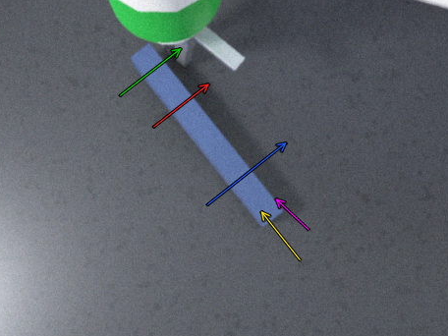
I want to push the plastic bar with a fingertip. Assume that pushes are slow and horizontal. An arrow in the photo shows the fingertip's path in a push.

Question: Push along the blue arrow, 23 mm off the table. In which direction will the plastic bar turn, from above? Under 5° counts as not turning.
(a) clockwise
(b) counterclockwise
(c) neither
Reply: b
